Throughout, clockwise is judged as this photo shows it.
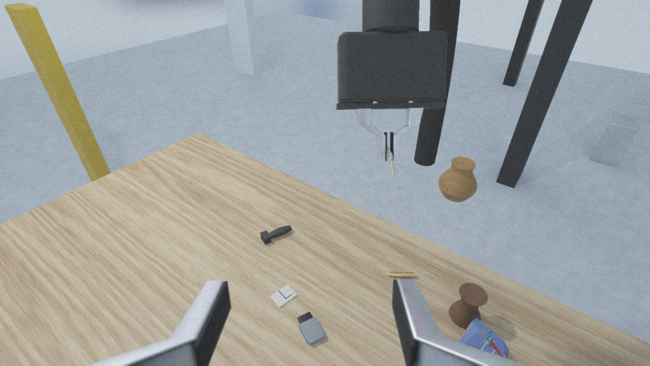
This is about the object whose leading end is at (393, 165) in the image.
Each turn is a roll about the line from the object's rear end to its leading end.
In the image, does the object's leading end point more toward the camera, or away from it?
Toward

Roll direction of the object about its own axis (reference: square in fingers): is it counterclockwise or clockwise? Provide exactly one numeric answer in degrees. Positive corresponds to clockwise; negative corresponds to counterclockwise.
-14
